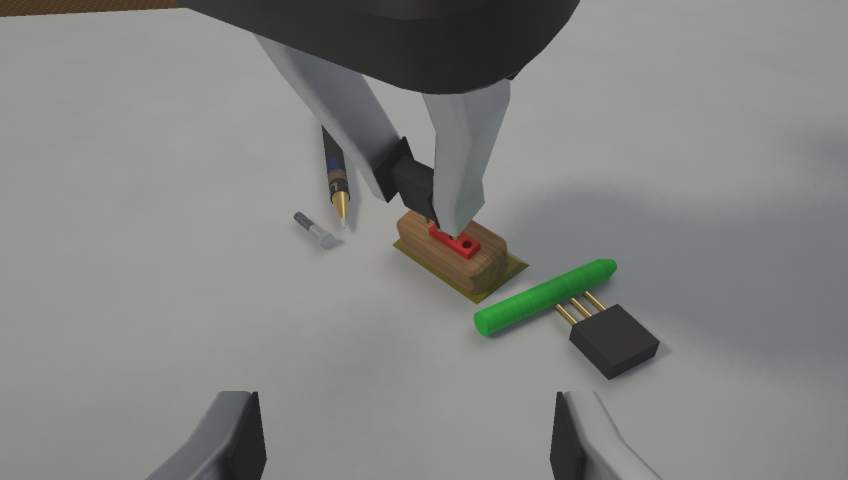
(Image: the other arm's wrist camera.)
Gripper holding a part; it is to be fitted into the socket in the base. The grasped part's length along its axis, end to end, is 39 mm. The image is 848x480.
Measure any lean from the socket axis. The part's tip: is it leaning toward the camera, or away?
away
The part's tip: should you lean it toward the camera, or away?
toward
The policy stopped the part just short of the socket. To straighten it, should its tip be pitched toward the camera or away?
Its tip should be pitched toward the camera.
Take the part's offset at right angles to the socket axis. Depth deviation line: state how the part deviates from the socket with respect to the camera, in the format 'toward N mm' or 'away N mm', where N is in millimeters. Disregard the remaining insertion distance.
toward 2.3 mm
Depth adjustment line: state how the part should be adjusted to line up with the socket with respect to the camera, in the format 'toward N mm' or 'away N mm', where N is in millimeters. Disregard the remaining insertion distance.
away 2.3 mm
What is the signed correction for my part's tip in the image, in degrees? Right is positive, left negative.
-4°
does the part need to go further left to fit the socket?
no
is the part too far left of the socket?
yes
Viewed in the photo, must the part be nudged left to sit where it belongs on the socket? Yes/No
No
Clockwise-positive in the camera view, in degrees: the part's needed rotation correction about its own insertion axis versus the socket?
6°
